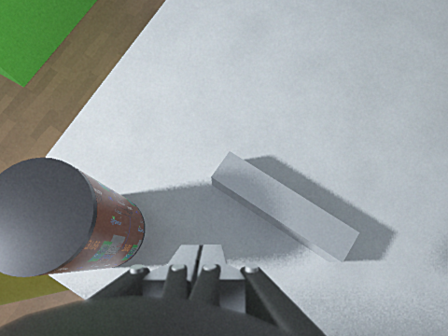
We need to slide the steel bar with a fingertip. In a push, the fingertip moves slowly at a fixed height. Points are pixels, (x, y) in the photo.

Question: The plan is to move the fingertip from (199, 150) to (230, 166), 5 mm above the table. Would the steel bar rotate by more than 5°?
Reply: No
